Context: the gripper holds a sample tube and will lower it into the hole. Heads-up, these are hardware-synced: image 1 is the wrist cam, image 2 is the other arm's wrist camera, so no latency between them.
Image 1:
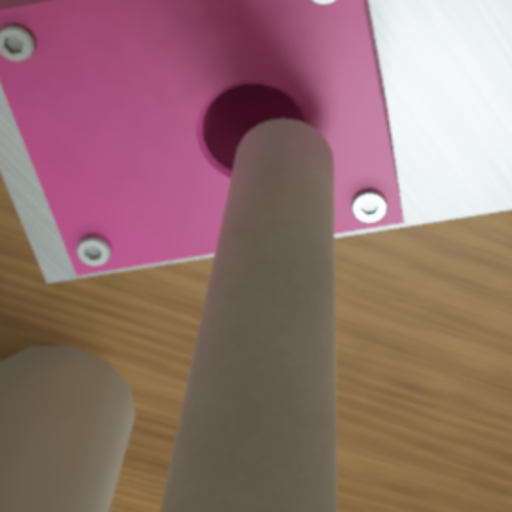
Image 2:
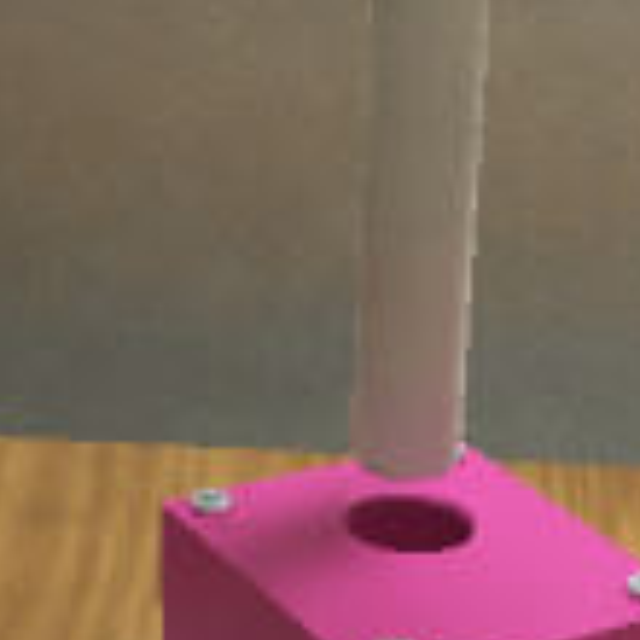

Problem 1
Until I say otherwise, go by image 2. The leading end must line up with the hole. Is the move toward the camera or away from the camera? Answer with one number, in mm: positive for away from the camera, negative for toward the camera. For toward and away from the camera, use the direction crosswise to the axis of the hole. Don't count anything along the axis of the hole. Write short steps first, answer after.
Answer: Image 2: leading end at [405, 460], hole at [410, 522]
Image 1: leading end at [285, 159], hole at [254, 133]
Let g be the gap along the axis, d the offset away from image 2's camera, and s the offset to the right in image 2
s ≈ -1.3 mm
In image 2 it looks 9.0 mm out along the axis: 0.9 g + 0.44 d = 9.0
In image 1 it looks 5.7 mm across the axis (right is positive): 0.98 d - 0.19 s = 5.7
Solving: g = 7.3 mm, d = 5.6 mm
So: -5.6
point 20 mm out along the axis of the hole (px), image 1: [242, 197]
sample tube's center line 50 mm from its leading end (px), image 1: [261, 392]
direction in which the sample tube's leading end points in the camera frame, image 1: [0.01, -0.41, 0.91]
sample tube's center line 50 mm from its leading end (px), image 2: [422, 121]
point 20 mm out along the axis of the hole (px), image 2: [417, 395]
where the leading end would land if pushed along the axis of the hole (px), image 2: [402, 505]
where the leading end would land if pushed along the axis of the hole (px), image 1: [287, 138]
